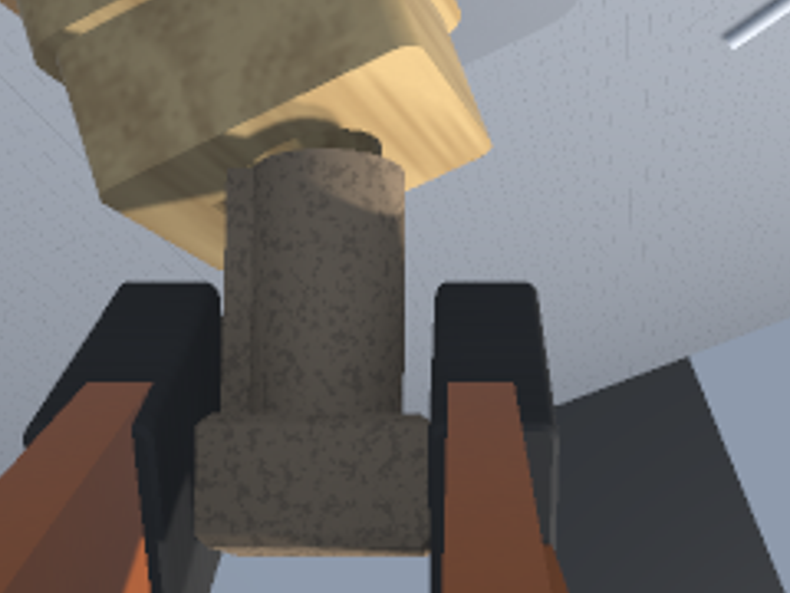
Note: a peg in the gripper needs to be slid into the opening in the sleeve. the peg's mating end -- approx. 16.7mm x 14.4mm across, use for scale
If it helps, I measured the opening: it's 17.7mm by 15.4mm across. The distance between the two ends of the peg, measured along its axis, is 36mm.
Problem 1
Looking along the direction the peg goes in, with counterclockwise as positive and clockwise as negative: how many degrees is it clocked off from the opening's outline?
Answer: -15°
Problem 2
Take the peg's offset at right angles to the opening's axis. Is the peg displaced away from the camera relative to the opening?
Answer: No
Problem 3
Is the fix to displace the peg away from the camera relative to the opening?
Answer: Yes
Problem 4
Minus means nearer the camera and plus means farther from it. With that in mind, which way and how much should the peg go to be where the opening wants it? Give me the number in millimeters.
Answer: +5.4 mm
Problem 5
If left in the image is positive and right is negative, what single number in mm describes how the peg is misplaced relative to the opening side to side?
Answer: -1.8 mm
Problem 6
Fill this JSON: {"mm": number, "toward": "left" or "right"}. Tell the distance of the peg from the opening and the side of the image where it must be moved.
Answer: {"mm": 1.8, "toward": "left"}
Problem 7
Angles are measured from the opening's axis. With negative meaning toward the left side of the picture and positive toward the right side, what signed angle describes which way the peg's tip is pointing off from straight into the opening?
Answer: +20°
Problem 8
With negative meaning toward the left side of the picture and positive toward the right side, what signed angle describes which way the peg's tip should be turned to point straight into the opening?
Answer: -20°
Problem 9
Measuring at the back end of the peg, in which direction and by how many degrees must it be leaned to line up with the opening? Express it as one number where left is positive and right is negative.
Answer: -20°
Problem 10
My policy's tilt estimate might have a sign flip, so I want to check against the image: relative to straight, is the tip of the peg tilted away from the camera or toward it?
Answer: The tip is tilted toward the camera.
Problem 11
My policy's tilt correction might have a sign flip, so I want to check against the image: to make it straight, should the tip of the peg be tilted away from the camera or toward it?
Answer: The tip should be tilted away from the camera.
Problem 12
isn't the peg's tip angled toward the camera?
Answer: yes
